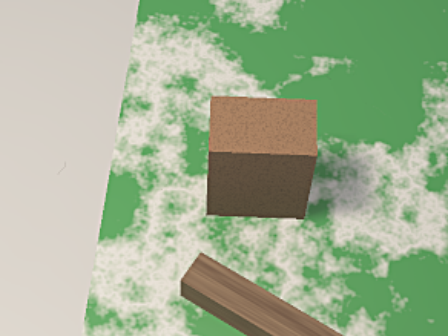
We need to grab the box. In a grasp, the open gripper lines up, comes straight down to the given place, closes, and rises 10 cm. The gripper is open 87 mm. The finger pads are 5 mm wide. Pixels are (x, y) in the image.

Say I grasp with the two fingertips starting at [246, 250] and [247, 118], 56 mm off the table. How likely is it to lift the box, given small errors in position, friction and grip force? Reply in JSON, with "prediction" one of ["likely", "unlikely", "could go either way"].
{"prediction": "could go either way"}
